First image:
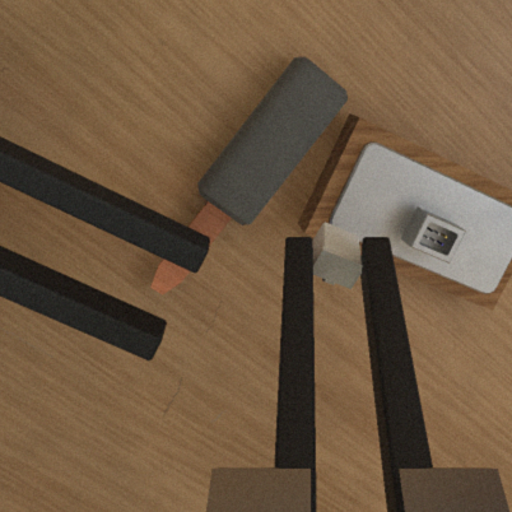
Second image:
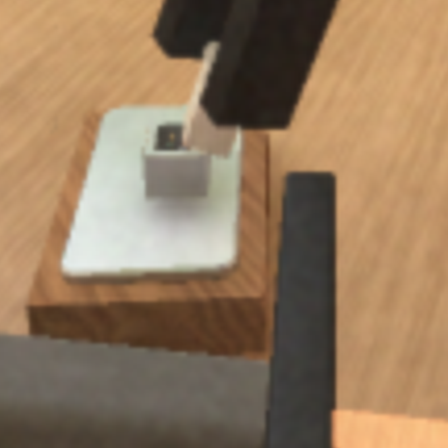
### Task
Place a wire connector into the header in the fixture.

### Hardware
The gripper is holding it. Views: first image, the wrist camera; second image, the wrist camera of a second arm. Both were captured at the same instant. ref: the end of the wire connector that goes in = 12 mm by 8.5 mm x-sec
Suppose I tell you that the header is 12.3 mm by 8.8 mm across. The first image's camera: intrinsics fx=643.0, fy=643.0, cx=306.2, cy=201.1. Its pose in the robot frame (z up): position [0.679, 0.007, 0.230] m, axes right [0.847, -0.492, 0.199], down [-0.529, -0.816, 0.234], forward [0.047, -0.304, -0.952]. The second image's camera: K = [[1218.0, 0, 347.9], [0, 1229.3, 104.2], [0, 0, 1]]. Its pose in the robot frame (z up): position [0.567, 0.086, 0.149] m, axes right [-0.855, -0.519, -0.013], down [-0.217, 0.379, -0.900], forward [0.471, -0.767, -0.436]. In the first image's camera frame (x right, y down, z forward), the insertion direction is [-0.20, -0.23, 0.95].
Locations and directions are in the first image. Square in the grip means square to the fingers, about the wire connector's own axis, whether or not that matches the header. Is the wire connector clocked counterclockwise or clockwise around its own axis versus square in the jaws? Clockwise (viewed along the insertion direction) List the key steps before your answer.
Across its leading end, its midline runs from (317, 231) to (352, 245)
Square in the fingers, that would run from (315, 238) to (355, 238)
So it's rolled about 26° clockwise
Final answer: clockwise

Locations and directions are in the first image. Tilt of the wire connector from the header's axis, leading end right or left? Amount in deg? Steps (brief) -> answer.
Leading end at (335, 238)
10 mm back along its center line: (336, 258)
If it were straight, that would be at (343, 248)
The difference has a component of 6.4 px left
At about 3.37 px/mm, that's 6.4 / 3.37 = 1.9 mm
Its rear end leans asin(1.9 / 10) = 11° that way, so its leading end points right
Final answer: right, 11 deg

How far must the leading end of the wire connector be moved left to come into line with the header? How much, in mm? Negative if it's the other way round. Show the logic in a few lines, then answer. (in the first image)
Leading end at (335, 238), header at (438, 239)
Gap along the axis ≈ 21.8 mm
Pushed straight in, it lands at (319, 220)
Its miss has a component of 120.2 px left
Scale that way ≈ 2.8 px/mm
Offset = 120.2 / 2.8 = 42.9 mm
Final answer: -42.9

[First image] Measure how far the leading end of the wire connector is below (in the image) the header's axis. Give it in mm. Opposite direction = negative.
-9.3

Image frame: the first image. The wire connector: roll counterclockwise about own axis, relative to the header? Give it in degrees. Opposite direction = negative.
1

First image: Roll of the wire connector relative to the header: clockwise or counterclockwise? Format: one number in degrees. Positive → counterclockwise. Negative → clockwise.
1

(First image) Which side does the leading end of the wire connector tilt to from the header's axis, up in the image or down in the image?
up

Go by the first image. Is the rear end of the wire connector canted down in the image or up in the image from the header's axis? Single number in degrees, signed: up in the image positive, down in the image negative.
-18
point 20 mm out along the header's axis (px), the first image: (463, 257)
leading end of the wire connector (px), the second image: (206, 136)
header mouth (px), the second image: (176, 136)
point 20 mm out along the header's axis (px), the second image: (169, 51)
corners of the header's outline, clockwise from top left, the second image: (158, 124), (198, 123), (194, 149), (153, 151)
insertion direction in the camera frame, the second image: [0.01, 0.90, 0.44]
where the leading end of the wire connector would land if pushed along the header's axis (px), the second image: (213, 241)
